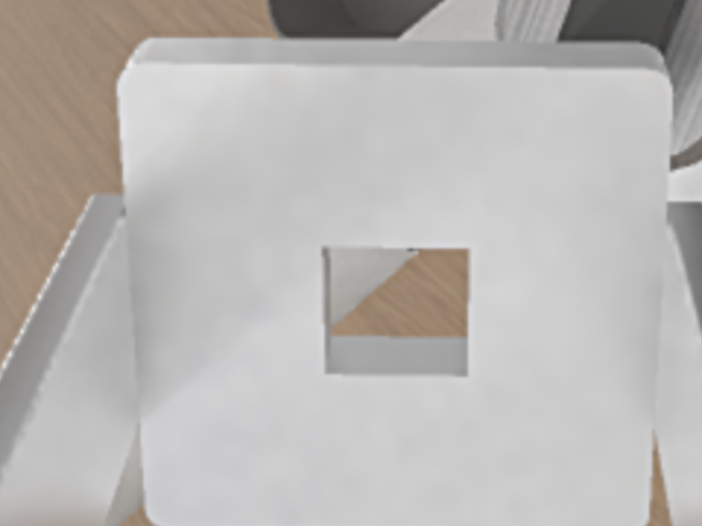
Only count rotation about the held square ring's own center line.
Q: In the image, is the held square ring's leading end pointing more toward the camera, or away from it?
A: Away
